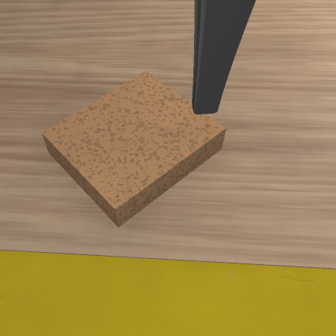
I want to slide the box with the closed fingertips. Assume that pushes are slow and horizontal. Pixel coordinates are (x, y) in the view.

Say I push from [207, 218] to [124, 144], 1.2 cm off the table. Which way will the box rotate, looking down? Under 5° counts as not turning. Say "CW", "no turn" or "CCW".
CW
